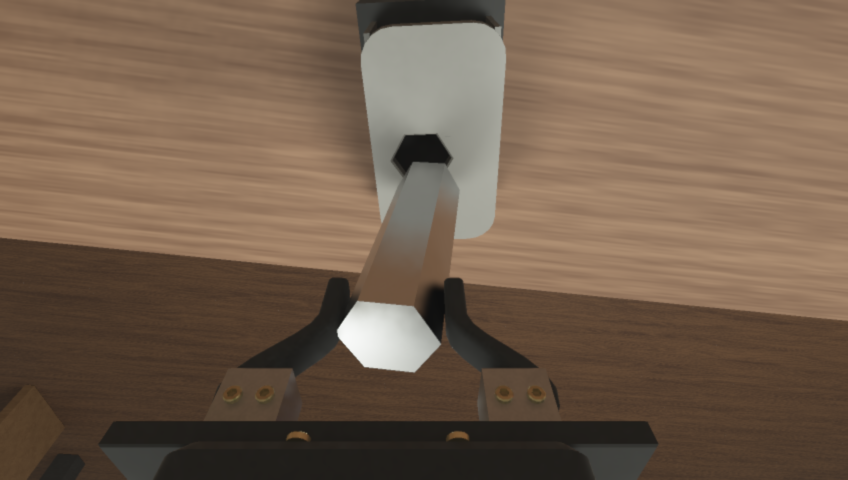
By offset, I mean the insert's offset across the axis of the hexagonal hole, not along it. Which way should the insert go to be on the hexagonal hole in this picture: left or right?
left
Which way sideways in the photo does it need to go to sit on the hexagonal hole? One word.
left
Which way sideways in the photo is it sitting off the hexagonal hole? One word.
right
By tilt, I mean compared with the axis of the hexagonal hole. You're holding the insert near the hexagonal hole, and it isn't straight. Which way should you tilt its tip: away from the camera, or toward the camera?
toward
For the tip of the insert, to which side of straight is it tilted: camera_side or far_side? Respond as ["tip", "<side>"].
["tip", "far_side"]
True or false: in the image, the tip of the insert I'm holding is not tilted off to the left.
True
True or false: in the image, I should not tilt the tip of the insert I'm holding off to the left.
False
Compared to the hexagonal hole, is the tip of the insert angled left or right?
Right.
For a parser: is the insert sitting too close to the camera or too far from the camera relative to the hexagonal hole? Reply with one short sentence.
It is too far from the camera.
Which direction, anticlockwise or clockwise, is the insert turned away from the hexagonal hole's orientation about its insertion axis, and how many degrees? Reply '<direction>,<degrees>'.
clockwise,2.5
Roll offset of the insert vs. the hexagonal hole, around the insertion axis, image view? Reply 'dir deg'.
cw 2.5
